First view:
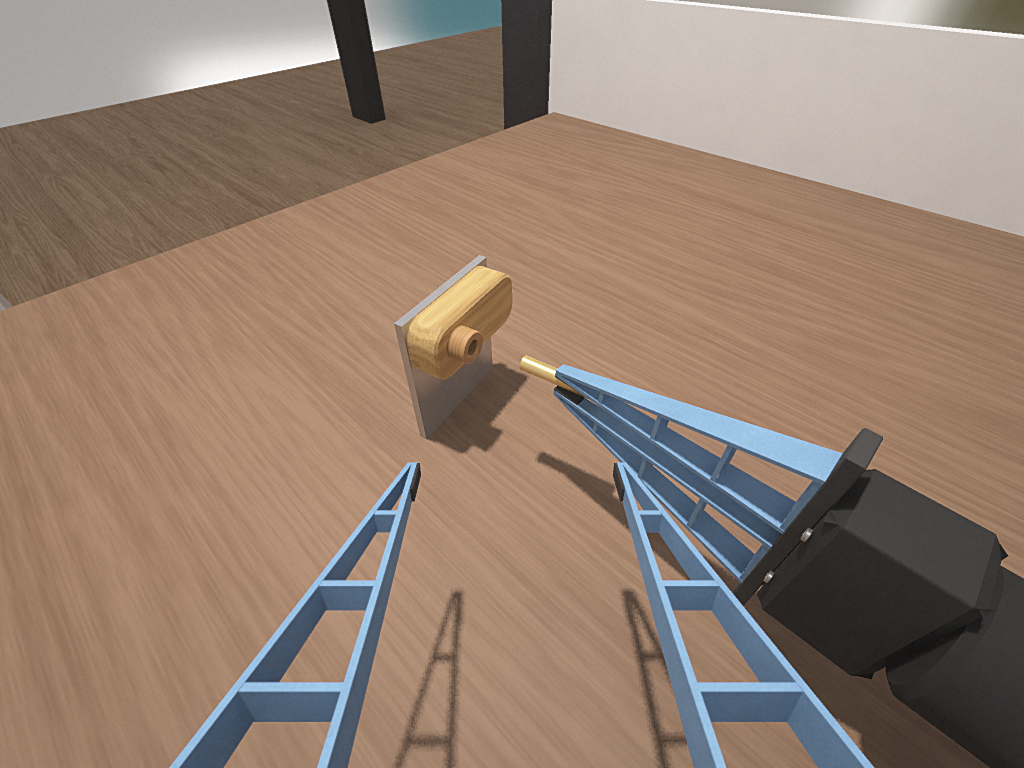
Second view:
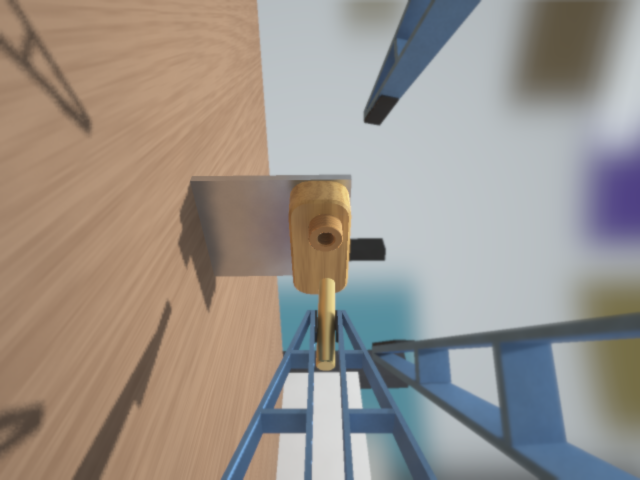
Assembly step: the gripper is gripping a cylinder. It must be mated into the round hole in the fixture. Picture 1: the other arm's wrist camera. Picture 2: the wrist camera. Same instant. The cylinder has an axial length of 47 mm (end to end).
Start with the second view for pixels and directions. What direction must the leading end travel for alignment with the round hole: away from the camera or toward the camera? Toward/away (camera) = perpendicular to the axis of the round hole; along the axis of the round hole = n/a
toward

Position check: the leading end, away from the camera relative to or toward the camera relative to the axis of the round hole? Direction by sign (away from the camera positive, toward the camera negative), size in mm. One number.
4.0

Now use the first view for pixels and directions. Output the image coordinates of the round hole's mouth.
(473, 348)

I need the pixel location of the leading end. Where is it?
(522, 362)

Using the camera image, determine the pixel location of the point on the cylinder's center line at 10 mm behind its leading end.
(539, 369)

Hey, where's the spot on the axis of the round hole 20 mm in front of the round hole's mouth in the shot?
(505, 361)

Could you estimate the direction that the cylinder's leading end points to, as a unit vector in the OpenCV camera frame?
[-0.86, -0.38, 0.35]

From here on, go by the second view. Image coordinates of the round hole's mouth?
(325, 239)

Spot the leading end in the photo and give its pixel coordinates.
(326, 282)

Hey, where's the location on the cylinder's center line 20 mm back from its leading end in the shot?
(326, 314)

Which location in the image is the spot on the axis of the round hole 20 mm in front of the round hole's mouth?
(326, 265)

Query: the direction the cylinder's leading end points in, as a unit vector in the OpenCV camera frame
[0.02, -0.67, 0.74]

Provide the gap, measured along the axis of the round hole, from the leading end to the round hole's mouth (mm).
28.1

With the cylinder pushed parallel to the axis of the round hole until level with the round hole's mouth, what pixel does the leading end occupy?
(325, 245)

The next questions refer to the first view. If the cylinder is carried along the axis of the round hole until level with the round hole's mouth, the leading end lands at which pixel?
(477, 344)
